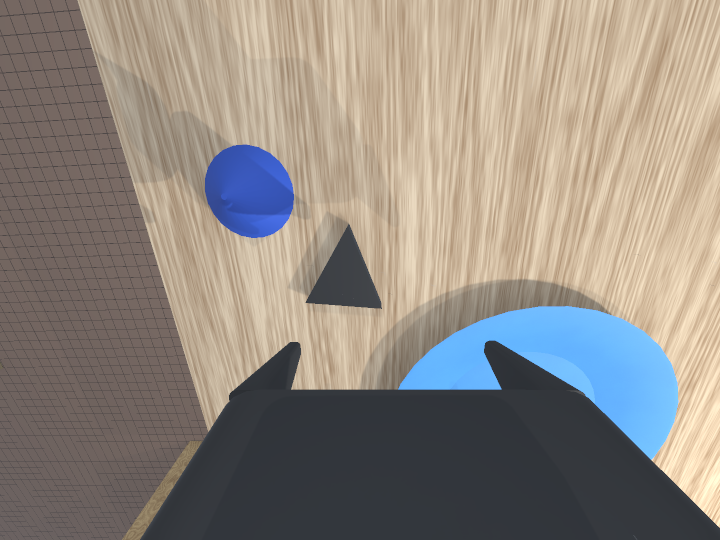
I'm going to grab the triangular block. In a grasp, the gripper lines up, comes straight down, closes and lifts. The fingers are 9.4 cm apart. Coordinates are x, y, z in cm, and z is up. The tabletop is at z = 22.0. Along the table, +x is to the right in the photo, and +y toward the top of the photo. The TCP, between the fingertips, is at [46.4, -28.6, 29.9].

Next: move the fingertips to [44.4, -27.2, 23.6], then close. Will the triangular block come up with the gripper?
No
